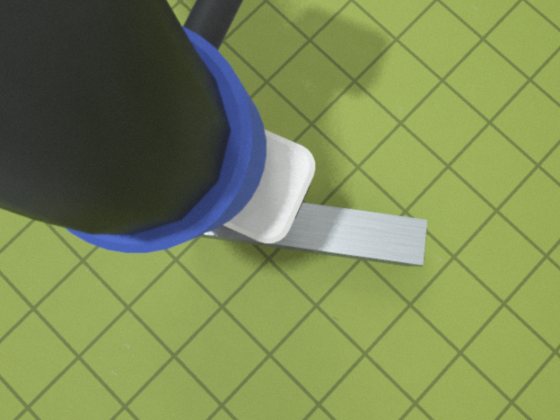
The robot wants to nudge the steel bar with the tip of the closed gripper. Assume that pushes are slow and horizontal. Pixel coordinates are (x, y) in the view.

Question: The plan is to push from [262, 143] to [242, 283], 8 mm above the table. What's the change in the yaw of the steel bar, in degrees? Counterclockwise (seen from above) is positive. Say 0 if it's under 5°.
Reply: 47
